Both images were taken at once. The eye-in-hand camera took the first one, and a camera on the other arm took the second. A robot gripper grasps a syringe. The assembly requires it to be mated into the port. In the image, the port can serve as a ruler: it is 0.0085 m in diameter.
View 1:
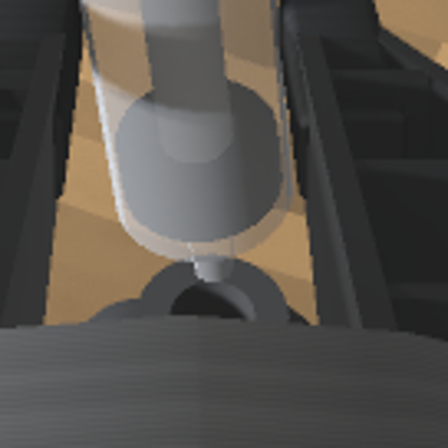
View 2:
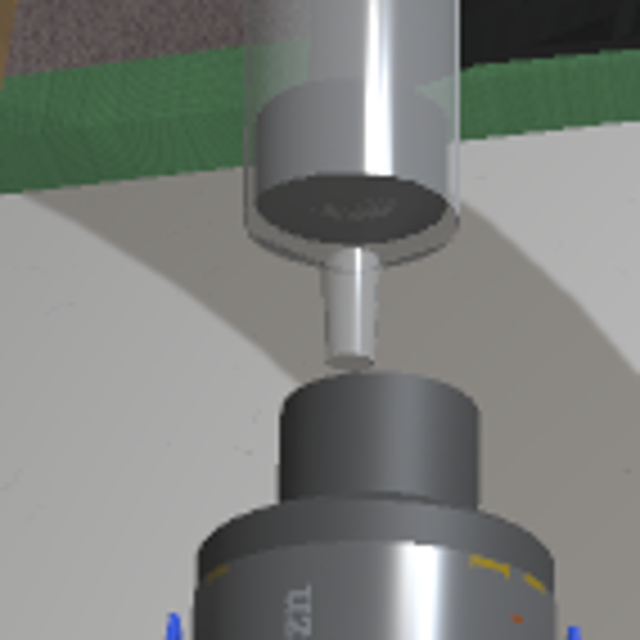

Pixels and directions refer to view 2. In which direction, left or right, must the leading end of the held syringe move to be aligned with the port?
Right

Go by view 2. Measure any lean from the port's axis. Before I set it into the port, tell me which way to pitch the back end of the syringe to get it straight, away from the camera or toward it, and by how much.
Away from the camera by 5°

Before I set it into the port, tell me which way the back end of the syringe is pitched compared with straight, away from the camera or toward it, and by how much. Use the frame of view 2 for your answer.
Toward the camera by 5°
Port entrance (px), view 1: (212, 315)
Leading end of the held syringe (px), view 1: (214, 267)
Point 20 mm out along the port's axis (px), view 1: (214, 183)
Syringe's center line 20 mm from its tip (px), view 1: (195, 127)
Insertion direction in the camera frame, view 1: [0.00, 0.72, 0.70]
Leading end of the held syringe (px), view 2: (350, 362)
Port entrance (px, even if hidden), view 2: (380, 417)
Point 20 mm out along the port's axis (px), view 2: (387, 180)
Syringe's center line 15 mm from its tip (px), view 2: (351, 176)
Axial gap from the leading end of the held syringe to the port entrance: 4 mm
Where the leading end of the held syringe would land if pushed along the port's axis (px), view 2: (348, 417)
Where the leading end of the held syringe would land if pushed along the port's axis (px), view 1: (213, 295)
